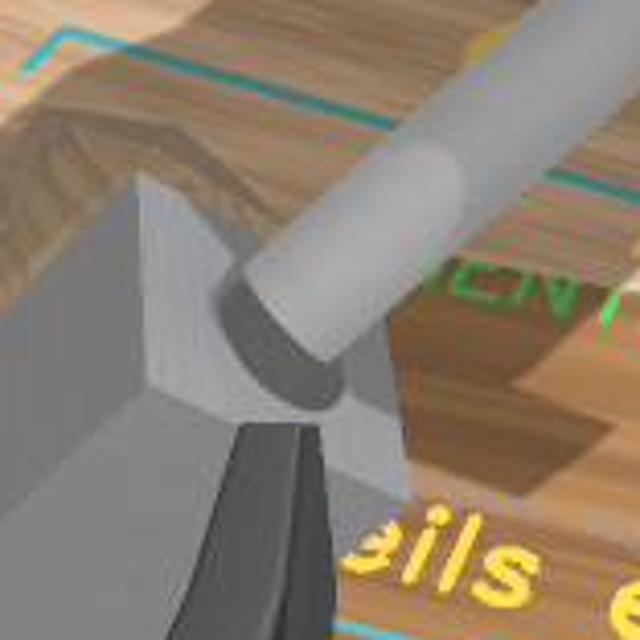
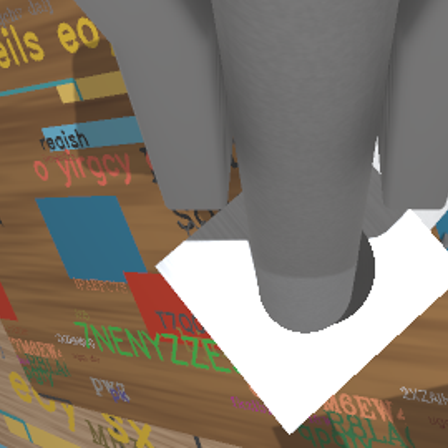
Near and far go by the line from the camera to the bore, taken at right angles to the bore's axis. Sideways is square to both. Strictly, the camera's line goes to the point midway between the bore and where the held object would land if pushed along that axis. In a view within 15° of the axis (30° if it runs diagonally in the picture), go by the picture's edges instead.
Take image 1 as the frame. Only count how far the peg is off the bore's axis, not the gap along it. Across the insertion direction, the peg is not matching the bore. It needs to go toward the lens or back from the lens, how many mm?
Back from the lens, 2.2 mm.

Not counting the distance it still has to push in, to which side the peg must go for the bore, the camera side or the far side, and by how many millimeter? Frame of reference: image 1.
To the far side, 2.2 mm.

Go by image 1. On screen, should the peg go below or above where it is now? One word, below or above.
below

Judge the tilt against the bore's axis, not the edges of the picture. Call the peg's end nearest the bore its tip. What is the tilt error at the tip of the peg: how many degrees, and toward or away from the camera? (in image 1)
22° toward the camera
